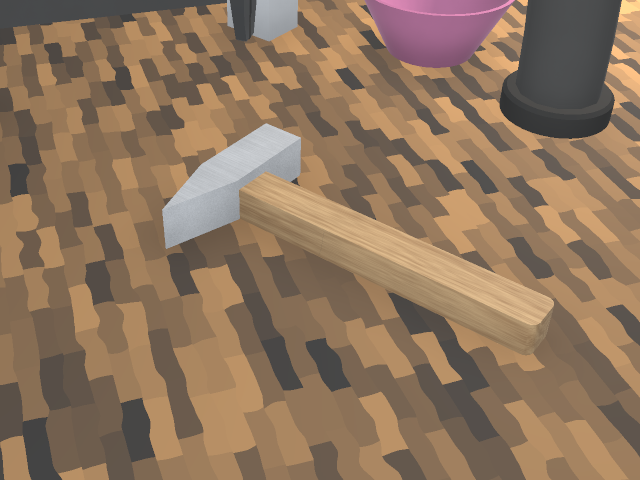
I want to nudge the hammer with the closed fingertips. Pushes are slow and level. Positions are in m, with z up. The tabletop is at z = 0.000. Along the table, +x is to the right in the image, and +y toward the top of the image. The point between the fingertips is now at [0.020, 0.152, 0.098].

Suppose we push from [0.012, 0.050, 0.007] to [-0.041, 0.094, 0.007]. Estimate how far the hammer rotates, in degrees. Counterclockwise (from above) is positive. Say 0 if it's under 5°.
-41
